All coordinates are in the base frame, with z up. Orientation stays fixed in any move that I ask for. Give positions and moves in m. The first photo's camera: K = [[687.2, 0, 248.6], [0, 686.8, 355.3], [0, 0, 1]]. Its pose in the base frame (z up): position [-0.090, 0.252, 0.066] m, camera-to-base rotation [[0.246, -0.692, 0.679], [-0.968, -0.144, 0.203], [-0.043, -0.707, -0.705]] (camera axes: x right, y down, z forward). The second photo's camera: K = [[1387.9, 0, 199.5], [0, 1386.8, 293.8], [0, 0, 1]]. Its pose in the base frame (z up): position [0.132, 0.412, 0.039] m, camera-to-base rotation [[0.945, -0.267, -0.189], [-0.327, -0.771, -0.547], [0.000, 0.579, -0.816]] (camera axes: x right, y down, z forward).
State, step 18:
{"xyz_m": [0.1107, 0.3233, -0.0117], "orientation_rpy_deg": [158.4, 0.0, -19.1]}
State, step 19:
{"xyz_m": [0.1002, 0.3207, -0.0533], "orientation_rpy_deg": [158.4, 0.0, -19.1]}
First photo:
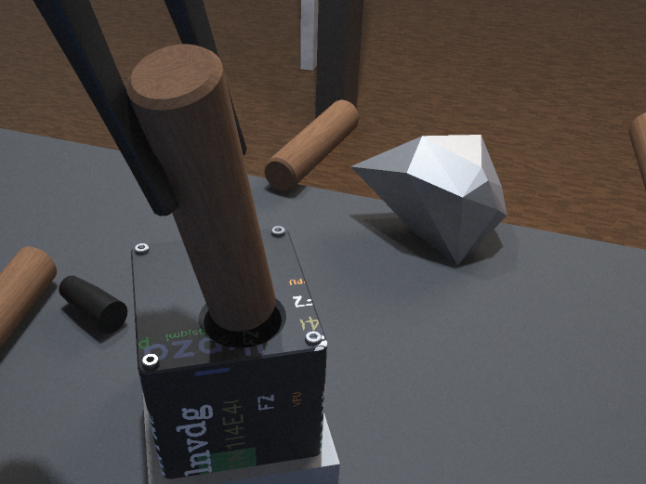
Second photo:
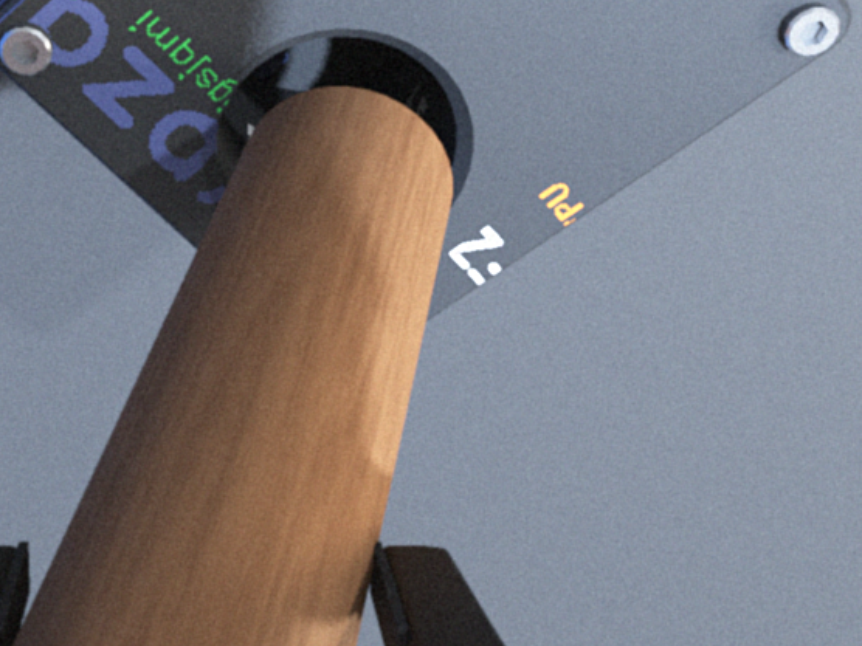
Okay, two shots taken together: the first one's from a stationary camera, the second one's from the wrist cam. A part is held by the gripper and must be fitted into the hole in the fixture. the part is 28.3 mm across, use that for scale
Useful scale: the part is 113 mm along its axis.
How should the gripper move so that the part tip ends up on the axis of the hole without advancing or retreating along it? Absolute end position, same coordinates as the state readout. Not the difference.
[0.0992, 0.3211, -0.0533]
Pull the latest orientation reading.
[158.4, 0.0, -19.1]
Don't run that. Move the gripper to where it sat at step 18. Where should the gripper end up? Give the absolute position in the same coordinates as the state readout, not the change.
[0.1107, 0.3233, -0.0117]
